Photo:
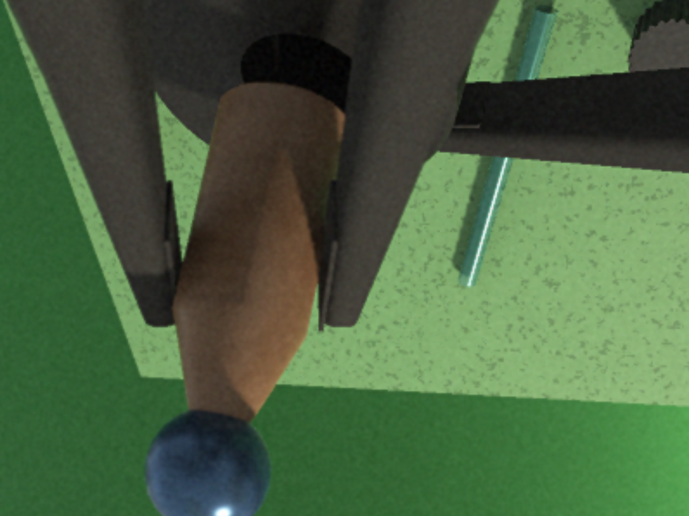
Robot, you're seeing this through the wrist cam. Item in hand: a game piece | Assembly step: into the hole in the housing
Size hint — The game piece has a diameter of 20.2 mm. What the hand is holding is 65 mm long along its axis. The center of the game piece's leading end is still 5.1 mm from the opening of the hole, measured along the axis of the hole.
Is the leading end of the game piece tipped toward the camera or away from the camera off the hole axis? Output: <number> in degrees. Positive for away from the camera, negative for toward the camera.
-9.9
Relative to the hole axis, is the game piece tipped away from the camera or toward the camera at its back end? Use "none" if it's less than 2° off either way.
away
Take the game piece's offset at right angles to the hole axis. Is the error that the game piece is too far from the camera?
Yes
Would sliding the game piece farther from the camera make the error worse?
Yes
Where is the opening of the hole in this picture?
[304, 83]
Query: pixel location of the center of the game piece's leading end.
[283, 114]
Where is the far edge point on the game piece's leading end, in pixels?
[273, 139]
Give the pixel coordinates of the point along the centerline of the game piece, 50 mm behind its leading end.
[216, 431]
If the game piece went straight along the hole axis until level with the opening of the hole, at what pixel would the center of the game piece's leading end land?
[293, 88]
